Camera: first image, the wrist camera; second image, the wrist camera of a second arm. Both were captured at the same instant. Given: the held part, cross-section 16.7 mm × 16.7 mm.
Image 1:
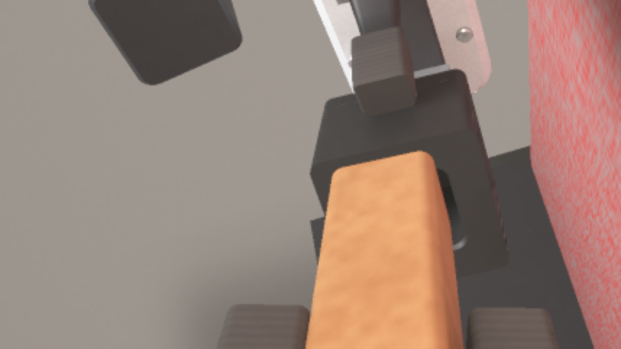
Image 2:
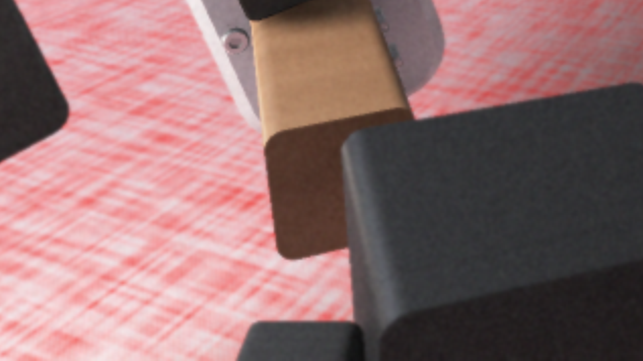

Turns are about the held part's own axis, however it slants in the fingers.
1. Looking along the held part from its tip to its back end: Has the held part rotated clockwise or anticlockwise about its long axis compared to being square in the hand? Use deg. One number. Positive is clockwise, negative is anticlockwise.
15
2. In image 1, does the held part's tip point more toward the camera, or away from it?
away
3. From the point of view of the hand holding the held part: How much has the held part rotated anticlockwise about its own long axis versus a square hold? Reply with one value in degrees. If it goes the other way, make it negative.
15
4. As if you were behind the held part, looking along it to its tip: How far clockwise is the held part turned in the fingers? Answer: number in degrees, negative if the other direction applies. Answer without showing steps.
-15
